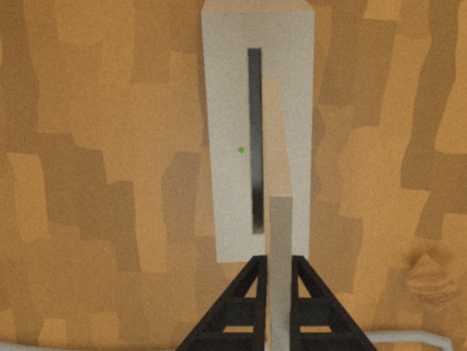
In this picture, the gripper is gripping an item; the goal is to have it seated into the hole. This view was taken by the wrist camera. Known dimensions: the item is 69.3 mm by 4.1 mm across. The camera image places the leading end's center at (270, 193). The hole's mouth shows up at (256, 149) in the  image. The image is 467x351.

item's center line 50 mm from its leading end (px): (278, 305)
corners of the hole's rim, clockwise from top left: (247, 49), (261, 48), (264, 234), (253, 234)
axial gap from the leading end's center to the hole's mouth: 44.9 mm
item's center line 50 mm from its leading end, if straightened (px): (283, 286)
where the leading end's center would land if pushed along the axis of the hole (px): (264, 142)
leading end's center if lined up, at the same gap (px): (261, 201)
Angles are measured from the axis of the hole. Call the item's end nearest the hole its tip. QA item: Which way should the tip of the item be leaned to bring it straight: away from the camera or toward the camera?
The tip should be leaned 6° away from the camera.
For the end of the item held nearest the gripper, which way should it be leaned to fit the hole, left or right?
right
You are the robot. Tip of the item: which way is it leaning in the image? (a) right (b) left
a
